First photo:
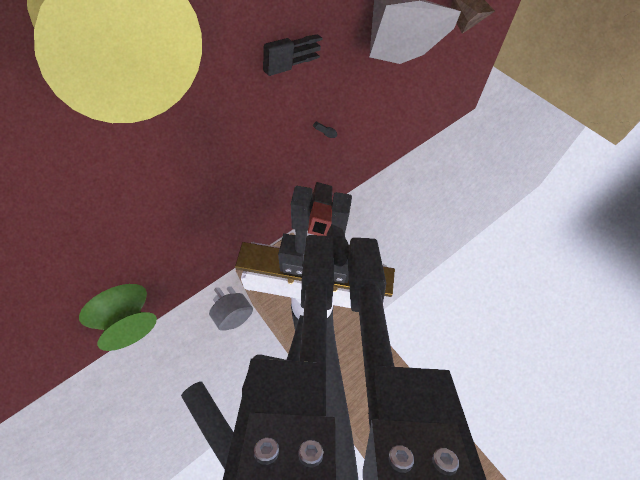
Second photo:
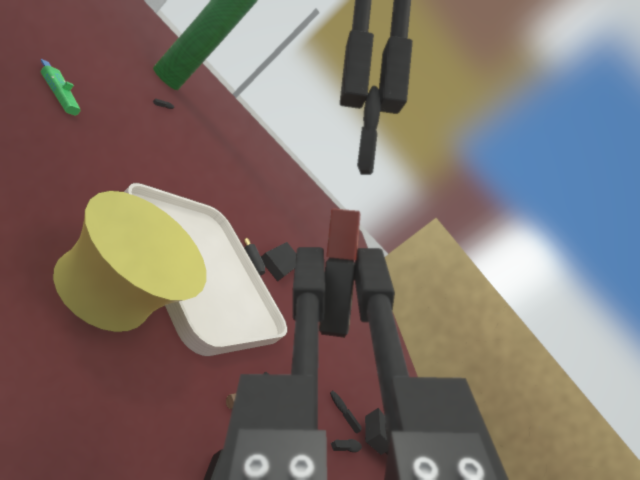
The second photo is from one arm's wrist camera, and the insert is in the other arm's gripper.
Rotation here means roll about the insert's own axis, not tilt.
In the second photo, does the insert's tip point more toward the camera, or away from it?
toward

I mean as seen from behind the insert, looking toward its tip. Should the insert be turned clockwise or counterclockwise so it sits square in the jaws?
counterclockwise

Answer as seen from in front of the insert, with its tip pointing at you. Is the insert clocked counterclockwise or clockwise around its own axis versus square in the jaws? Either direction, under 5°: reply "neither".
counterclockwise

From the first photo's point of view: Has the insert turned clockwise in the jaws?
yes

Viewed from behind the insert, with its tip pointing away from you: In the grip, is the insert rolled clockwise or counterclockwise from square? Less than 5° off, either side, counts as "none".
clockwise
